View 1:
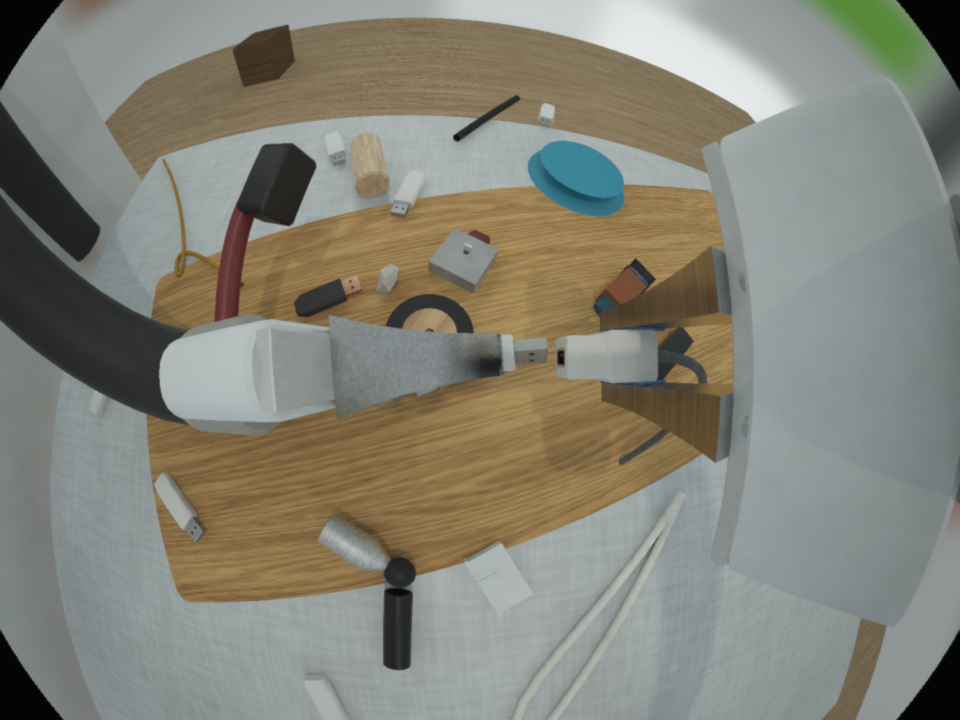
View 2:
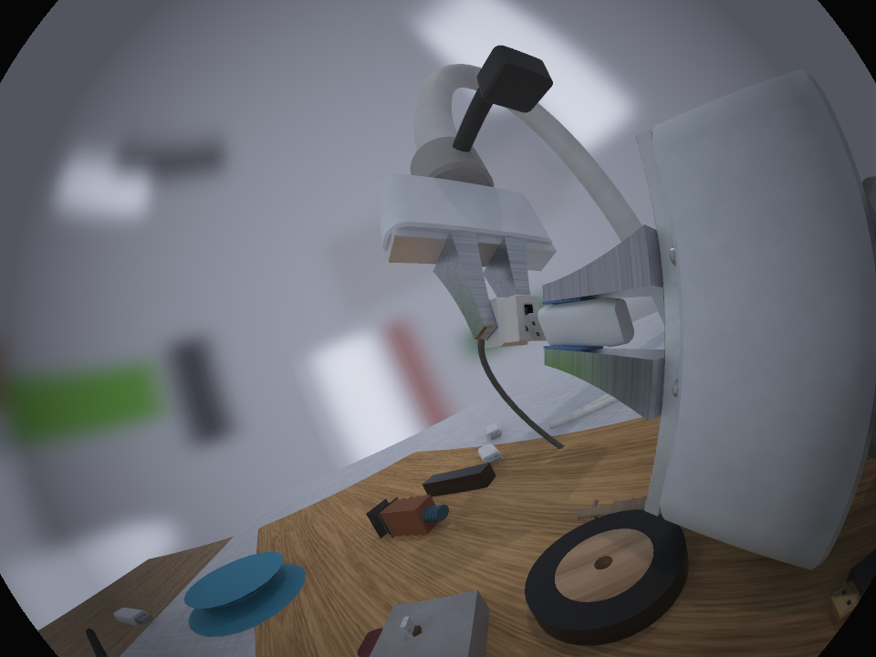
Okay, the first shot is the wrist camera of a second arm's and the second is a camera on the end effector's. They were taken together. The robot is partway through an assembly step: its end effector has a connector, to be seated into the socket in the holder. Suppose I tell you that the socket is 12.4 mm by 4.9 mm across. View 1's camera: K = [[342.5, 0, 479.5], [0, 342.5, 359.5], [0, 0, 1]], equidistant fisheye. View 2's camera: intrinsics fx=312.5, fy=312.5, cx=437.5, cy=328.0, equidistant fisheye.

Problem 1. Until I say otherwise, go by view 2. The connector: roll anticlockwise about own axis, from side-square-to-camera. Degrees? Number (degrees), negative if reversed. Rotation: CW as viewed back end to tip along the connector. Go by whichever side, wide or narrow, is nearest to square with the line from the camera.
24

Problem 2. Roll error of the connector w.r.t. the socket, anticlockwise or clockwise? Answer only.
anticlockwise

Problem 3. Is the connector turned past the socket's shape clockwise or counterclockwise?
counterclockwise

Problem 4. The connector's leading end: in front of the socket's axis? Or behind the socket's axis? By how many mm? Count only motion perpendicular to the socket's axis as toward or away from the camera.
in front, 3.3 mm

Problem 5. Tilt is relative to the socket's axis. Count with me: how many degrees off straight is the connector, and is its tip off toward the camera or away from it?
2 degrees, toward the camera.

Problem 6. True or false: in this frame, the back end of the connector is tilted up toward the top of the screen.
False

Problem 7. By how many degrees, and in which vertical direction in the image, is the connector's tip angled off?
5° up

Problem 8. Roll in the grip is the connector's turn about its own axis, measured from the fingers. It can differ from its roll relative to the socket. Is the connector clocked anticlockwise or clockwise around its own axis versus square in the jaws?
anticlockwise
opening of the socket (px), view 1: (560, 357)
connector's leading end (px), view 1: (546, 350)
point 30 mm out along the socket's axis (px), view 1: (475, 359)
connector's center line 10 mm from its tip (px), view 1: (519, 352)
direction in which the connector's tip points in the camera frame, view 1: [0.99, -0.07, -0.11]
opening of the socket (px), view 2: (529, 317)
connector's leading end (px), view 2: (531, 327)
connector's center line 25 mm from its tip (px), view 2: (570, 324)
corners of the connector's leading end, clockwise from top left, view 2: (522, 317), (529, 313), (539, 336), (532, 341)
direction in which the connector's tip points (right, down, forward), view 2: [-0.38, 0.03, 0.93]
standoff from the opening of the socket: 4.2 mm
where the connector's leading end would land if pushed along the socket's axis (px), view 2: (525, 328)
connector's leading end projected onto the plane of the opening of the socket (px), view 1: (558, 350)
